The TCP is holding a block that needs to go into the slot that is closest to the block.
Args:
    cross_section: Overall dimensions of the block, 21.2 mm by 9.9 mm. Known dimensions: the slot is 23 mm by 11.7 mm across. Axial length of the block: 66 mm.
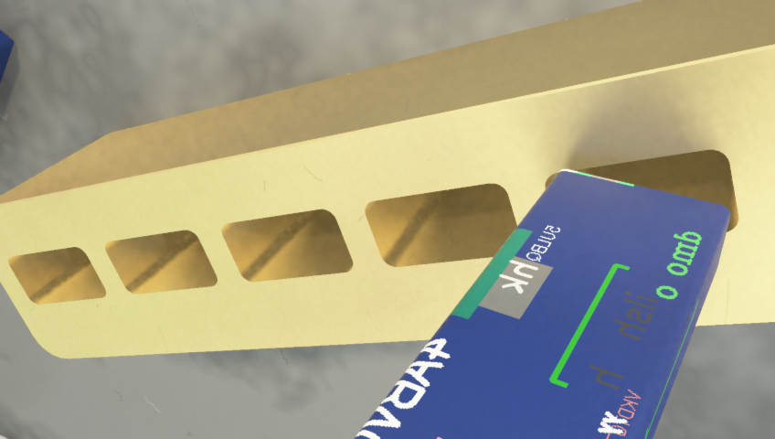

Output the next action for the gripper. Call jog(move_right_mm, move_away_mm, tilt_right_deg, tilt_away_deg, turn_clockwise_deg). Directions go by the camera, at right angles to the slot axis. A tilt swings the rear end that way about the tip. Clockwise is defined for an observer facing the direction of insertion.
jog(-0.3, -0.4, 9, -5, -19)

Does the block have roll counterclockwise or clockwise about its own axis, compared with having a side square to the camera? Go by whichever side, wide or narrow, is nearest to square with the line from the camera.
counterclockwise
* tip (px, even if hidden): x=637, y=216
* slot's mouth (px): x=638, y=202
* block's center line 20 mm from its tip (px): x=584, y=309
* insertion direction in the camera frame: [0.36, -0.47, 0.80]
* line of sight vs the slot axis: 28 deg
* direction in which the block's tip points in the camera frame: [0.51, -0.51, 0.70]
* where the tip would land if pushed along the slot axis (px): x=639, y=205
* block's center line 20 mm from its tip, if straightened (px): x=617, y=305
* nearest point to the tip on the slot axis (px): x=635, y=213
